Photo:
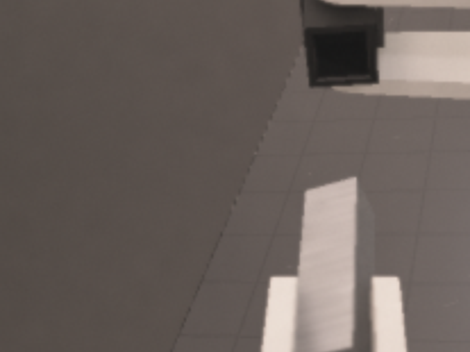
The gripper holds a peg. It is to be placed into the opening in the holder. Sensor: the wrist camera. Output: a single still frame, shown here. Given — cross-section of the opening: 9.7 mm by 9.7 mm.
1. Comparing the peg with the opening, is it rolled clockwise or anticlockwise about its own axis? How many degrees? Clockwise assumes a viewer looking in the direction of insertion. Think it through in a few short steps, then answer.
Across its tip, its midline runs from (316, 210) to (365, 196)
Matched to the opening, that would run from (314, 204) to (367, 202)
So it's rolled about 17° anticlockwise
=> anticlockwise, 17°
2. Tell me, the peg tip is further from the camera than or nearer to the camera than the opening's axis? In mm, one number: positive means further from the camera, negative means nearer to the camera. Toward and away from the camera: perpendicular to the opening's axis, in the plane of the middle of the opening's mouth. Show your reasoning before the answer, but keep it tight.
Tip at (340, 203), opening at (341, 56)
Gap along the axis ≈ 27.0 mm
Pushed straight in, it lands at (341, 110)
Its miss has a component of 53.9 px further from the camera
Scale that way ≈ 4.31 px/mm
Offset = 53.9 / 4.31 = 12.5 mm
=> 12.5
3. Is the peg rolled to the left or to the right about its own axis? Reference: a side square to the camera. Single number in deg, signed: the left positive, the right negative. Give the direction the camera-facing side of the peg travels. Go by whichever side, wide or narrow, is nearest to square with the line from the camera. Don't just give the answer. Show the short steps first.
Across its tip, its midline runs from (316, 210) to (365, 196)
Square to the camera, that would run from (314, 202) to (367, 204)
So it's rolled about 23° to the left
=> 23
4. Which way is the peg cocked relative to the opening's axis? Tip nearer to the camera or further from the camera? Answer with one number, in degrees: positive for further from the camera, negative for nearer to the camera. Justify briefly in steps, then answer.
Tip at (340, 203)
30 mm back along its center line: (334, 333)
If it were straight, that would be at (339, 337)
The difference has a component of 3.9 px nearer to the camera
At about 4.36 px/mm, that's 3.9 / 4.36 = 0.9 mm
Its back end leans asin(0.9 / 30) = 2° that way, so its tip points further from the camera
=> 2
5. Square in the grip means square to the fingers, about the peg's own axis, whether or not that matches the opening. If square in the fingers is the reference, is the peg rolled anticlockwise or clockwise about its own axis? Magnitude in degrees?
anticlockwise, 21°
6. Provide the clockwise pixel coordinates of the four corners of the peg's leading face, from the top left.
(306, 190), (356, 176), (374, 215), (325, 228)
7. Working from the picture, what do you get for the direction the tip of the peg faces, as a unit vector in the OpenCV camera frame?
[0.04, -0.63, 0.78]
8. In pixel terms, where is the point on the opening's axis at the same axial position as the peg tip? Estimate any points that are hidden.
(340, 147)
